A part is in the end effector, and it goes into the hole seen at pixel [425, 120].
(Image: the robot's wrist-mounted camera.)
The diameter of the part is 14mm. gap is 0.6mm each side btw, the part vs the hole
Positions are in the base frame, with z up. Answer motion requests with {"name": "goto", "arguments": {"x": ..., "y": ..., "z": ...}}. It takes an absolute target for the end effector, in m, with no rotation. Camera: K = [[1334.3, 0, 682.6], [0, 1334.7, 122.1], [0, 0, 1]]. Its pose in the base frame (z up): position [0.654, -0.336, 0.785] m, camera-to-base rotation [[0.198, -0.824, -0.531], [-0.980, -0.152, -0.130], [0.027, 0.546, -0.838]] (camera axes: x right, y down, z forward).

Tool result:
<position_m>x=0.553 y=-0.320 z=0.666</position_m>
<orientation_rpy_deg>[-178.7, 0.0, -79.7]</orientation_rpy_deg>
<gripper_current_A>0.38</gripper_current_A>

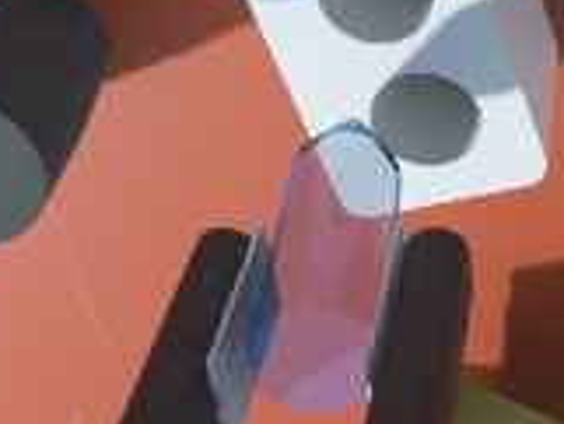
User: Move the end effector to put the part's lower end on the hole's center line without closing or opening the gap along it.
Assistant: {"name": "goto", "arguments": {"x": 0.553, "y": -0.329, "z": 0.666}}
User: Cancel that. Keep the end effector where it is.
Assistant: {"name": "goto", "arguments": {"x": 0.553, "y": -0.320, "z": 0.666}}
